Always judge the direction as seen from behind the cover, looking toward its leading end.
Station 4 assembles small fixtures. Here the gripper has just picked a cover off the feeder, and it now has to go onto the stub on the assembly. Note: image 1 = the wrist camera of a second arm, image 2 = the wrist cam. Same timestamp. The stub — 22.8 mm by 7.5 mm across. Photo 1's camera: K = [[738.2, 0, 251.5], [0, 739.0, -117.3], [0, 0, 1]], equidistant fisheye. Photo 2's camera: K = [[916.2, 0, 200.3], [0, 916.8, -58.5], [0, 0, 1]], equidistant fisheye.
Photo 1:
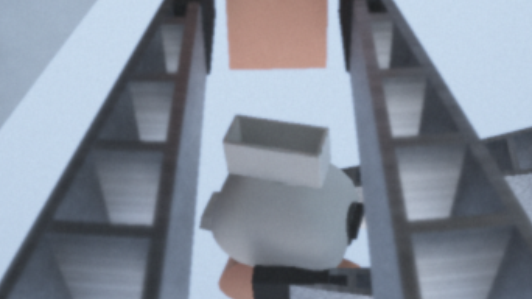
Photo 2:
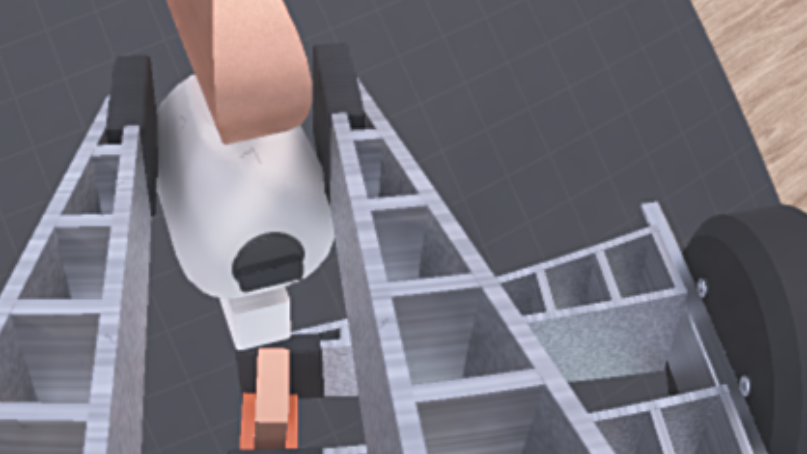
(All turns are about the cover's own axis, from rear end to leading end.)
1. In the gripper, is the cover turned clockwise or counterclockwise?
counterclockwise

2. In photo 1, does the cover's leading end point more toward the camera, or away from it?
toward
